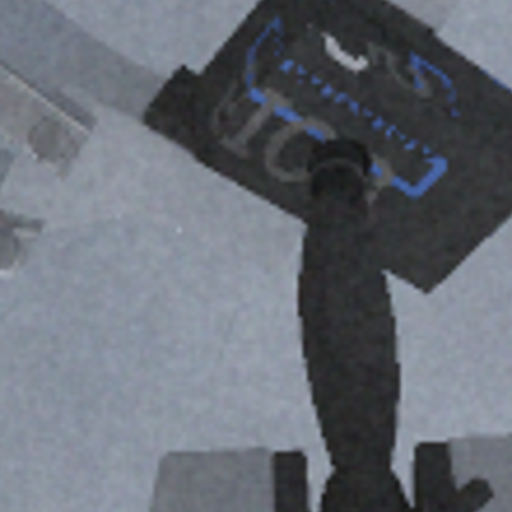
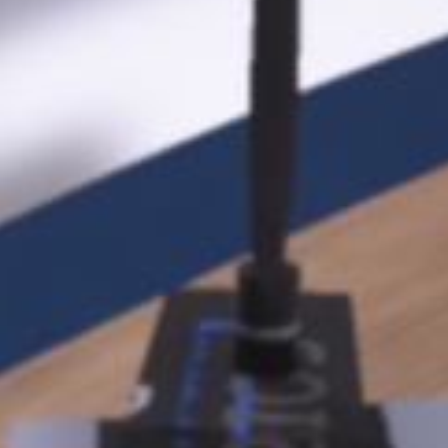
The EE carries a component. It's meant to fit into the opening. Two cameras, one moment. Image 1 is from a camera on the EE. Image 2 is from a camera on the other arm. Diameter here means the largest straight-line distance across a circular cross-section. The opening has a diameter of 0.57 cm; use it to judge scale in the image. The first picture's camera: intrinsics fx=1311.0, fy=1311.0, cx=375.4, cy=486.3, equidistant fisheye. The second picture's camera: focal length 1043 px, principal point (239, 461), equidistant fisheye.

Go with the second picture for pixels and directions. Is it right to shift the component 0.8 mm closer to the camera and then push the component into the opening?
No. That move goes the wrong way. Shift the component 0.8 mm farther from the camera. Then slide it straight in.
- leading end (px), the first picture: (335, 160)
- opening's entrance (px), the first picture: (341, 163)
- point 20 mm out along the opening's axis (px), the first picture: (354, 302)
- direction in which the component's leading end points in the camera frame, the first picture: [-0.07, -0.75, 0.66]
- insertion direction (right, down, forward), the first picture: [-0.07, -0.75, 0.66]
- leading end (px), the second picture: (265, 366)
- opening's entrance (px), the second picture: (265, 364)
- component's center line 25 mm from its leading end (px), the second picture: (275, 52)
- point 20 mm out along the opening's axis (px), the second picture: (273, 119)
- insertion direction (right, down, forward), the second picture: [-0.02, 0.86, 0.50]
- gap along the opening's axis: 0.2 mm
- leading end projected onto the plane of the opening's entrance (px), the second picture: (265, 368)
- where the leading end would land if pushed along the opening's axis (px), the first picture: (334, 159)
